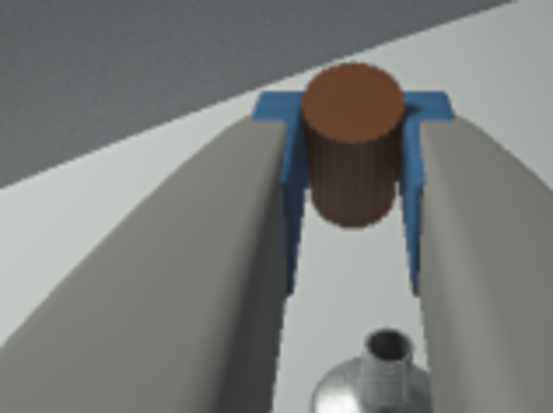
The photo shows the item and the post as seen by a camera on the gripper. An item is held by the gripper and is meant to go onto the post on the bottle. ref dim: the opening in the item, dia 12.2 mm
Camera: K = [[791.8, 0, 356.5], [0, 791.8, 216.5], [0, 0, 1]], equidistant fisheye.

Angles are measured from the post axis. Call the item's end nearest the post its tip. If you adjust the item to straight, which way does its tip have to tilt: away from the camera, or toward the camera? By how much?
Toward the camera, 20.6 degrees
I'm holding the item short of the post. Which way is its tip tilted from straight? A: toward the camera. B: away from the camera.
B
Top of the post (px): (389, 346)
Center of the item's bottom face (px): (353, 191)
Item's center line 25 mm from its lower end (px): (353, 112)
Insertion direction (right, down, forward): [-0.06, 0.76, 0.64]
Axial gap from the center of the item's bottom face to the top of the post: 44.5 mm
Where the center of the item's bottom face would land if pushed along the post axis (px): (341, 343)
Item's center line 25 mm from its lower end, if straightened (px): (361, 78)
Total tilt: 20.6 deg
